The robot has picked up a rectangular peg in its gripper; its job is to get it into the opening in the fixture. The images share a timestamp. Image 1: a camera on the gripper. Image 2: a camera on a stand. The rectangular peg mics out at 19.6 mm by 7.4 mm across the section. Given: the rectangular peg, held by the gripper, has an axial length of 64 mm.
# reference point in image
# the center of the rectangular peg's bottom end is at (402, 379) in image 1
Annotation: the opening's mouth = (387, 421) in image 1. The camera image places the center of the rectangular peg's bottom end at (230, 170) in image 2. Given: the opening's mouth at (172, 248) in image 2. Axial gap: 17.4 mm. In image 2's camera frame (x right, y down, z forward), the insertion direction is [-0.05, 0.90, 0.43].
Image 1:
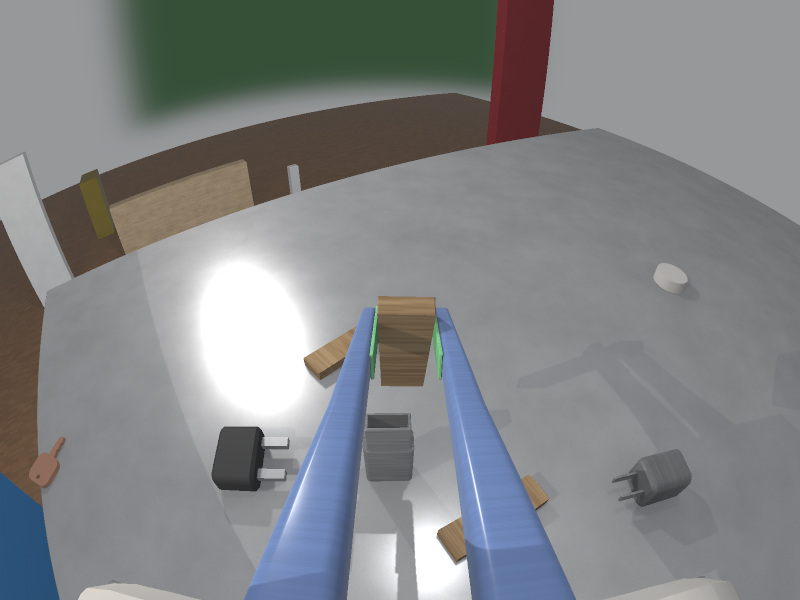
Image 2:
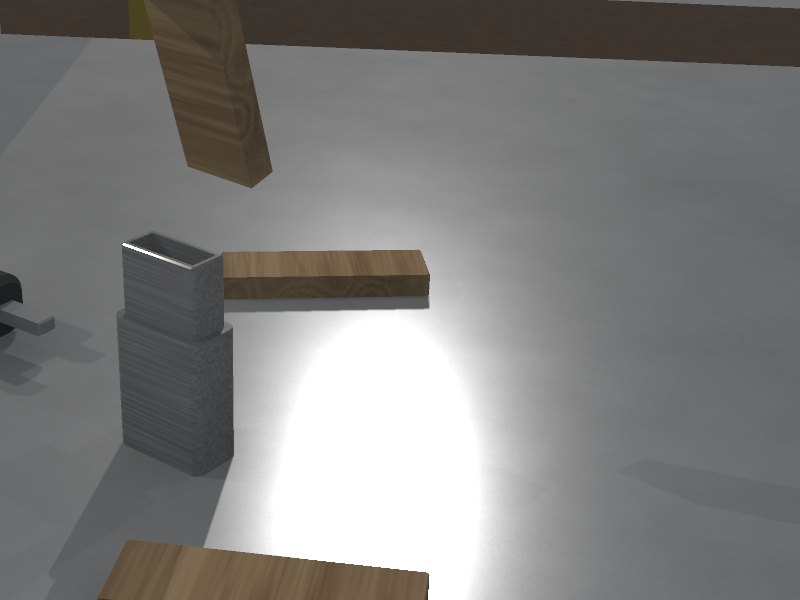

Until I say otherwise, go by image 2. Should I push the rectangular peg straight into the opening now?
No. Tilt the rectangular peg's upper end 11.3° to the right and 12.7° further from the camera, pivoting on its tip. Shift the rectangular peg 13 mm to the left and 4 mm nearer to the camera. Then push it straight in.
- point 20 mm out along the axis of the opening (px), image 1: (387, 396)
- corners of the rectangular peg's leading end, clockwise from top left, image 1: (381, 372), (422, 372), (422, 386), (381, 386)
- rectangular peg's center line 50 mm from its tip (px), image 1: (405, 326)
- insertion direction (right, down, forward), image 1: [-0.01, 0.77, 0.64]
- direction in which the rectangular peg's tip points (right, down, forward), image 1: [-0.02, 0.55, 0.84]
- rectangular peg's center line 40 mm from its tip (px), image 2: (191, 10)
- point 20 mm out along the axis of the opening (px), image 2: (169, 165)
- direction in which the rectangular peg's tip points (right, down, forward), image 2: [0.12, 0.77, 0.63]
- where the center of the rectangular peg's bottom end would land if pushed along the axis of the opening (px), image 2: (230, 241)
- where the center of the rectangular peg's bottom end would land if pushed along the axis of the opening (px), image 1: (401, 401)
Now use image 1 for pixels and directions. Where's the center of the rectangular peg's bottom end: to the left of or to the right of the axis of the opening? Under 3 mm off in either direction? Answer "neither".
right
